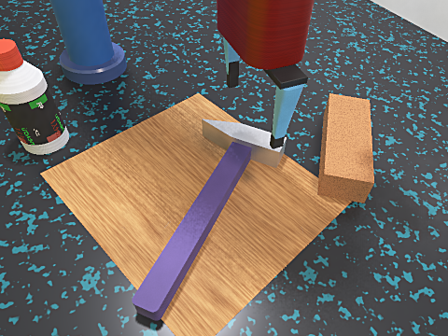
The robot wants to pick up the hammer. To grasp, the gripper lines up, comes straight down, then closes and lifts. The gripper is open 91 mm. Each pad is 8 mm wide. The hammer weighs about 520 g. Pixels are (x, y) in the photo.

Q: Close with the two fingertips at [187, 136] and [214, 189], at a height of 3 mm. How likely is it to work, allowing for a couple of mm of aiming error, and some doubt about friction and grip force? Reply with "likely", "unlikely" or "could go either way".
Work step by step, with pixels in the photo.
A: Way in: a finger hits the hammer at [221, 183].
Answer: unlikely
